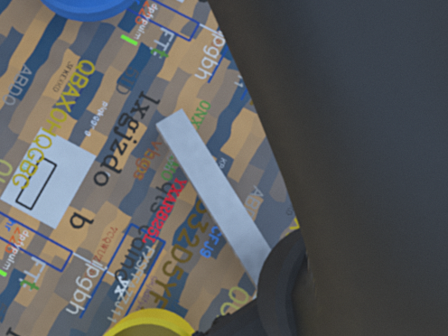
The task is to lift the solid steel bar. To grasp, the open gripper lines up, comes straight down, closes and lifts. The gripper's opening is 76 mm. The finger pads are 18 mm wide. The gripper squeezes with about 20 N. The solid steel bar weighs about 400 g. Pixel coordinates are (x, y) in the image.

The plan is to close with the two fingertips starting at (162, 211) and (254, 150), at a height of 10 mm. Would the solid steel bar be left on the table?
No.
